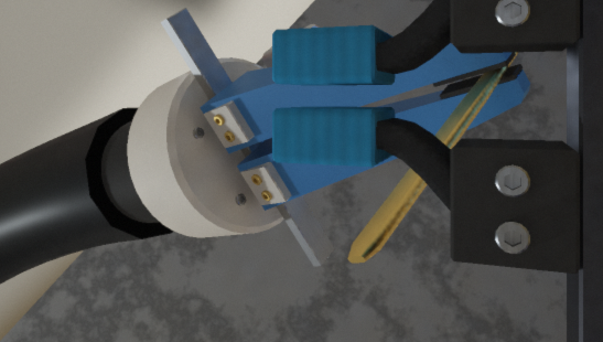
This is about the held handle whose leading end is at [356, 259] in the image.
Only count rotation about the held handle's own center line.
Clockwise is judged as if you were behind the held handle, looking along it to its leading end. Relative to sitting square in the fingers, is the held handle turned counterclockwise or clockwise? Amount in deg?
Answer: 5° clockwise
